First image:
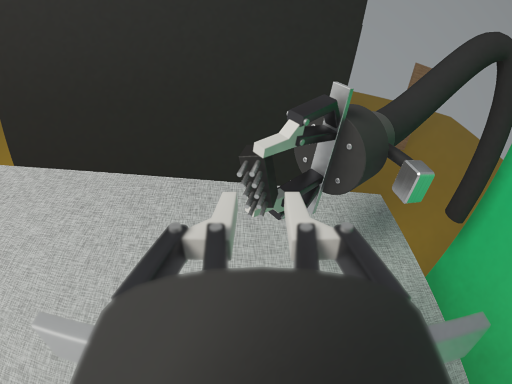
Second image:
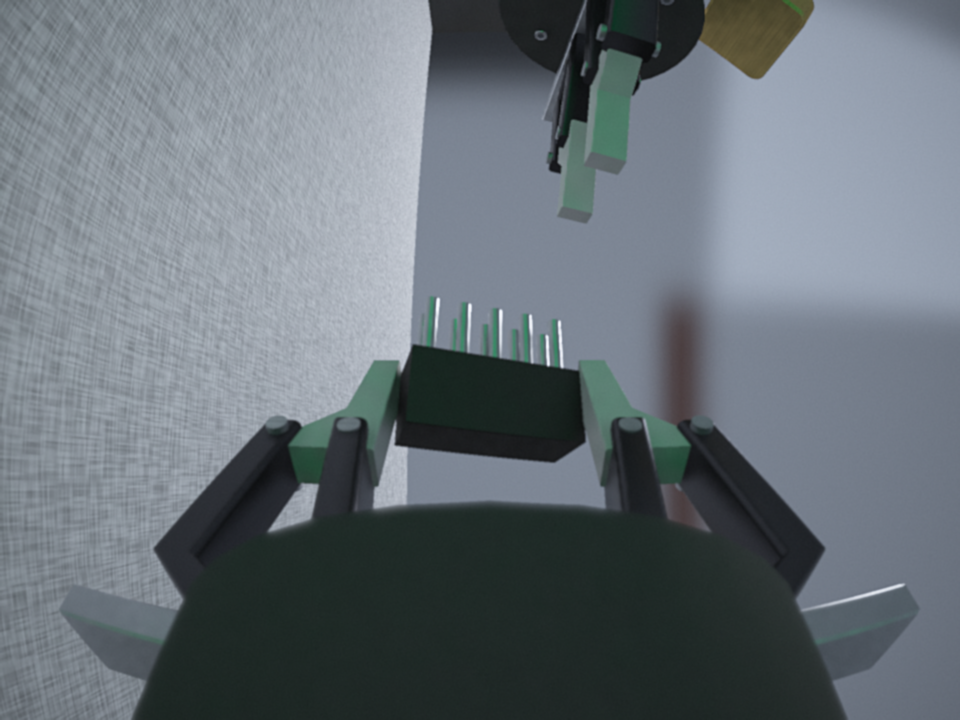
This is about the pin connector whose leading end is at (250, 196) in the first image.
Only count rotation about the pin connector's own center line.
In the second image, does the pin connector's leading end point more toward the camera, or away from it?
away
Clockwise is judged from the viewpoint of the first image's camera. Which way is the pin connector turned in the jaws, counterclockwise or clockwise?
counterclockwise
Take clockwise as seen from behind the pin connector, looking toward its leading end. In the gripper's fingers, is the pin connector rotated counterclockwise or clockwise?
clockwise
